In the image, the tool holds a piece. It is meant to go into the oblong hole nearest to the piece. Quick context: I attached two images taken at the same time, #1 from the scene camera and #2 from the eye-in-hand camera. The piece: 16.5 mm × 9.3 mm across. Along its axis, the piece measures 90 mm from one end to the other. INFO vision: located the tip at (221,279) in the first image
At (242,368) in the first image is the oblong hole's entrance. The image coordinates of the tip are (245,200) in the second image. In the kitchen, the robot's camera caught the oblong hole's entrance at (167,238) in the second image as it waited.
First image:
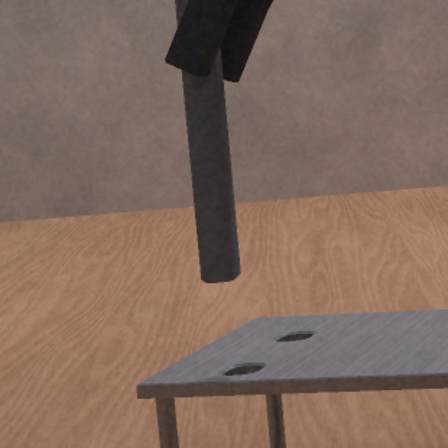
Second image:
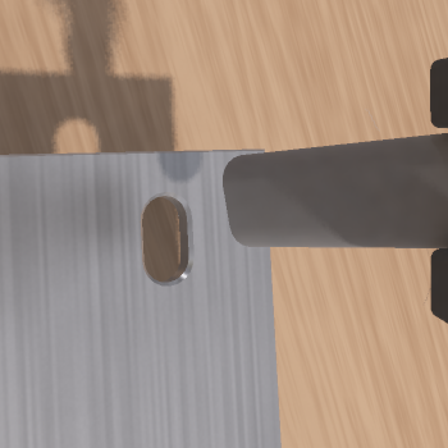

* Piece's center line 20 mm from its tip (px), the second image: (314,197)
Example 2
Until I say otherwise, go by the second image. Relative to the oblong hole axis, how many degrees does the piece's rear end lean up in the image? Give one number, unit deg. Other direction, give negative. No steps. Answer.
-1
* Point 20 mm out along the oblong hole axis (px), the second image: (224,237)
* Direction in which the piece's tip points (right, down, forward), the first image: [0.08, 0.99, 0.15]
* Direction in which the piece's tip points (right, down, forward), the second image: [-0.72, 0.08, 0.69]
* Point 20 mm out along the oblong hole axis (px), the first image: (236,294)
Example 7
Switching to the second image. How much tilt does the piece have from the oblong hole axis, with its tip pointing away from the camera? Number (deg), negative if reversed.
0
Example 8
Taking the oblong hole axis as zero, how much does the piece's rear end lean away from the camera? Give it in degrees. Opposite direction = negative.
0
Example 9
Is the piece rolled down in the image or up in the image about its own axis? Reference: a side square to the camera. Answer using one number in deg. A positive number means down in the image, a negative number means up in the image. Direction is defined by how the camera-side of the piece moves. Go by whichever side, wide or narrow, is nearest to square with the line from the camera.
9
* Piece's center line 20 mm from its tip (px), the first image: (214,203)
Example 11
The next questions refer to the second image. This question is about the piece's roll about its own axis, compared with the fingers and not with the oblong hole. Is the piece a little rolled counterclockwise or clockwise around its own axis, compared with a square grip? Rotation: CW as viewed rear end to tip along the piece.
Counterclockwise
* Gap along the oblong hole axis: 25.0 mm
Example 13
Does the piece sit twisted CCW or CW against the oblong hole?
It sits twisted 8° CCW.
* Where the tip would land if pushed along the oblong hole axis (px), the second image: (173,206)
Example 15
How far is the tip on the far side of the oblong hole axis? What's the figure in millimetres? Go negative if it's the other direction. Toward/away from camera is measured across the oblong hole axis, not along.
1.4
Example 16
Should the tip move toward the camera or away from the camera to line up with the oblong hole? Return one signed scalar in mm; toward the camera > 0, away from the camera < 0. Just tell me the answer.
1.4
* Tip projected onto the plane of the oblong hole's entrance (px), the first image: (230,373)
